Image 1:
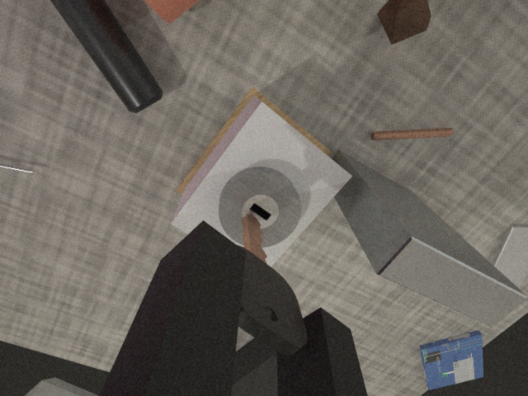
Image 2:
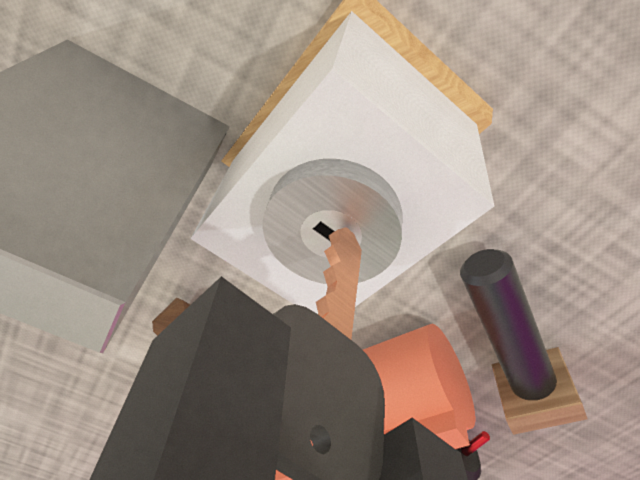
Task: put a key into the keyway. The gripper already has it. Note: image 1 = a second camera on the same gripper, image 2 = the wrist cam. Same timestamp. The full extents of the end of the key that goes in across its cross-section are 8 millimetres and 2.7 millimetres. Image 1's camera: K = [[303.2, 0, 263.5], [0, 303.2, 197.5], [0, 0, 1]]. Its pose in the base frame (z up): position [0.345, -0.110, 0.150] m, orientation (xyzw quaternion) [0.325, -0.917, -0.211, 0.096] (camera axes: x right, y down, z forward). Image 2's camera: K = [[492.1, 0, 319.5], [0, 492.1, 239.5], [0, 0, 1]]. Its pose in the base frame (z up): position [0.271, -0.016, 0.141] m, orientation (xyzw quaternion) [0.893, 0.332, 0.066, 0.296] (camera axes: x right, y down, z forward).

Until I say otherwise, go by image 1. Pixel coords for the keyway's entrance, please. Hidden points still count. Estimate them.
(260, 211)
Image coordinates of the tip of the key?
(251, 218)
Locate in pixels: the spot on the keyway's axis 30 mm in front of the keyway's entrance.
(270, 254)
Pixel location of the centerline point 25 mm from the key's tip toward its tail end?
(257, 256)
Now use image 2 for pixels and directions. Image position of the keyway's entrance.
(330, 235)
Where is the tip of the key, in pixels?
(345, 233)
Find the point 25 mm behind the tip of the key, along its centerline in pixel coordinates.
(332, 316)
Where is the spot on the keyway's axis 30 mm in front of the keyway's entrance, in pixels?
(309, 339)
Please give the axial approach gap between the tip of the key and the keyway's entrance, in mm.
1.5 mm
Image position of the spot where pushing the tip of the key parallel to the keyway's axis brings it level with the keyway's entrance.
(346, 229)
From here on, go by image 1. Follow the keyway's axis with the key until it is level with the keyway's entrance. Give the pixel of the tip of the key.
(251, 217)
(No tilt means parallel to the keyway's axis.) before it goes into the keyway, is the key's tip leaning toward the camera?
yes
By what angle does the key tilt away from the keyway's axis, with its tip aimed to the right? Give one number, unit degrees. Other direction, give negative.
1
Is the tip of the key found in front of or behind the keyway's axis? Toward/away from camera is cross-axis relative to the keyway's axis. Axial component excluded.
Behind
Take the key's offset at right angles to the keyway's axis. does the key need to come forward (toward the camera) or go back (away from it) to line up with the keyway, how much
forward, 1.4 mm
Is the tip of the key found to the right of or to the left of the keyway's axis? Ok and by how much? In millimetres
Left, 3.8 mm
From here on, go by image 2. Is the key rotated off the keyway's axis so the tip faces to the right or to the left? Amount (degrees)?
0°
